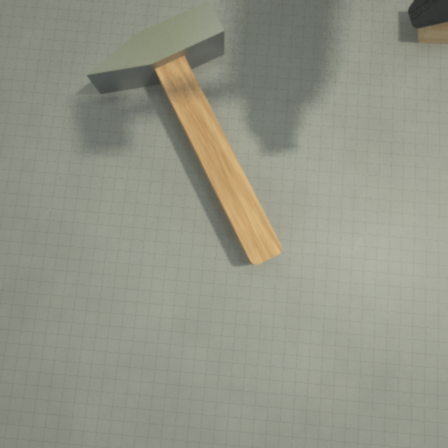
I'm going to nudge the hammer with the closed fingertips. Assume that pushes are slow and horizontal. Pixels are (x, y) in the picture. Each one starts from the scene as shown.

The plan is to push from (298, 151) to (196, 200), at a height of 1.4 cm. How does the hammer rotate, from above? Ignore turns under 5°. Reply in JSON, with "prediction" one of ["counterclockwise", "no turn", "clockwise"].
{"prediction": "clockwise"}

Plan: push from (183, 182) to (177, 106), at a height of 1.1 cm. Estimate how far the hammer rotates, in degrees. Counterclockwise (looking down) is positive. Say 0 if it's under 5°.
22

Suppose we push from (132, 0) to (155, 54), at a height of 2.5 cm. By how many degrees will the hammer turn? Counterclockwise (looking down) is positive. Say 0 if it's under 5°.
14

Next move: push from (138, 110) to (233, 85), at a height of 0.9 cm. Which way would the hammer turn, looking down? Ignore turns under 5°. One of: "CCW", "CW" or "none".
CCW

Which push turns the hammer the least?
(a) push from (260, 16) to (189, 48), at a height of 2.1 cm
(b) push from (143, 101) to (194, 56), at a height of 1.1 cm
(a)

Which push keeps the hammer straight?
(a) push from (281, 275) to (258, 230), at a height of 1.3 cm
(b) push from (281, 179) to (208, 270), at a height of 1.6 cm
(a)

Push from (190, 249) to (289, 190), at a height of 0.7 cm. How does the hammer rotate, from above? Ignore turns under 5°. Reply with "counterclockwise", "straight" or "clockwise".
counterclockwise

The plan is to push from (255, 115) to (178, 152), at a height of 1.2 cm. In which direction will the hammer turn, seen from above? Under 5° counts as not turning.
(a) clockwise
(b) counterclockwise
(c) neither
a

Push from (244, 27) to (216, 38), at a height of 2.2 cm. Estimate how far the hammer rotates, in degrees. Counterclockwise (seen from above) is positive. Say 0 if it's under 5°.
0
